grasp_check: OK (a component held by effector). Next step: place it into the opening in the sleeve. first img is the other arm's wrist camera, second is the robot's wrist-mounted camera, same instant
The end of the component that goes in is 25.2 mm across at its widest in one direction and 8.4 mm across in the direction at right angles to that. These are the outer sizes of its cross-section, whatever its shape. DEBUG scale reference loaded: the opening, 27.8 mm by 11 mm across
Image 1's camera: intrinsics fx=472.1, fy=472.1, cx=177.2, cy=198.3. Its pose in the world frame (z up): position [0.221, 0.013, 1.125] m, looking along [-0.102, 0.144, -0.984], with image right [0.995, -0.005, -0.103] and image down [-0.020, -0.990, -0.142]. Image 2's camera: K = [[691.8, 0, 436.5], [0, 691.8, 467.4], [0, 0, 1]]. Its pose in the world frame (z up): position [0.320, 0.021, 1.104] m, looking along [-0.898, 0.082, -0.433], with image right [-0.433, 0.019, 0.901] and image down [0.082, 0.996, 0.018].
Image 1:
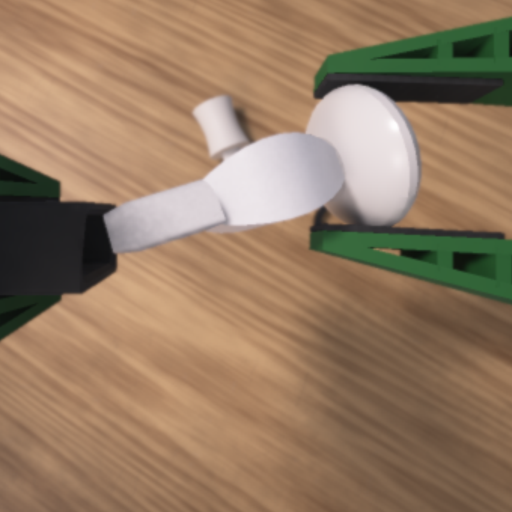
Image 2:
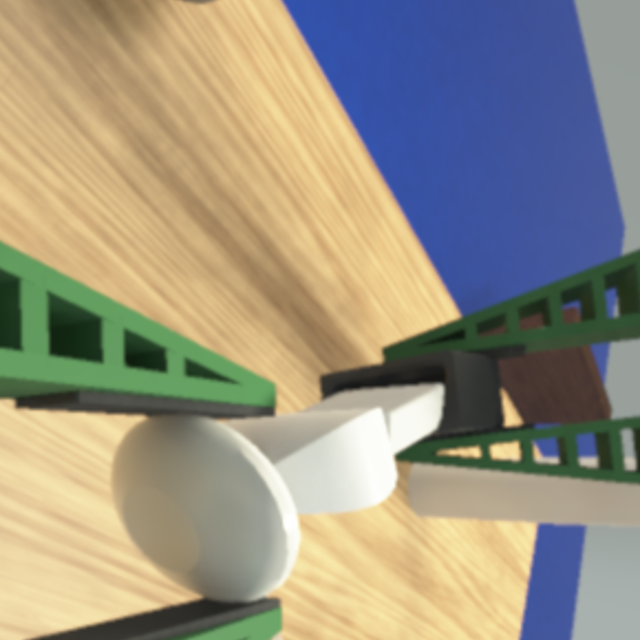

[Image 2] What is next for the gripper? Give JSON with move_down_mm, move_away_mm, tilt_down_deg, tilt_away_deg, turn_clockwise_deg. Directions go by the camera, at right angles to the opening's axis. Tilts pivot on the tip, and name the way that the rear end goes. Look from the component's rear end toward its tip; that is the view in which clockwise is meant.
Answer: {"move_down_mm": -0.6, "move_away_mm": 6.1, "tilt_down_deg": -18, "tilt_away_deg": -7, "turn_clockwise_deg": -4}

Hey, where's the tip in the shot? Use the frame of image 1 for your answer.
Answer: (111, 235)

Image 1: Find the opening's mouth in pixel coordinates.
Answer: (101, 242)

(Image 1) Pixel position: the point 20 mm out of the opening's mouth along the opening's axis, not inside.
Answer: (201, 241)

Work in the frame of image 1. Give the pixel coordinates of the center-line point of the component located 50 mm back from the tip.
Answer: (355, 160)

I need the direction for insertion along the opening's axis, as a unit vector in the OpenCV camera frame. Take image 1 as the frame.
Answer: [-1.00, 0.01, 0.06]

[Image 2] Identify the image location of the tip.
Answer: (403, 404)

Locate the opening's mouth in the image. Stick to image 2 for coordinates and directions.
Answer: (386, 400)

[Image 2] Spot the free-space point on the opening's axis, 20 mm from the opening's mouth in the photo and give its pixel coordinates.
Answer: (326, 400)

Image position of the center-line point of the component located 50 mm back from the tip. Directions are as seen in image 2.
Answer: (197, 510)

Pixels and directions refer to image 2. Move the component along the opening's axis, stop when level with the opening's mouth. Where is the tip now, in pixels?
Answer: (412, 404)

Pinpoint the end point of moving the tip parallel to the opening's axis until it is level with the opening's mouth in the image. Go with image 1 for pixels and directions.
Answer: (94, 236)

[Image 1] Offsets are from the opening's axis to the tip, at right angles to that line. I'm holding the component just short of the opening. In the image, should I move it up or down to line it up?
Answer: down

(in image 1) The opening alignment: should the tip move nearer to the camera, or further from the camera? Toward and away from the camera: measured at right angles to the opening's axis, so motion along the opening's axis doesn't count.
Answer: further
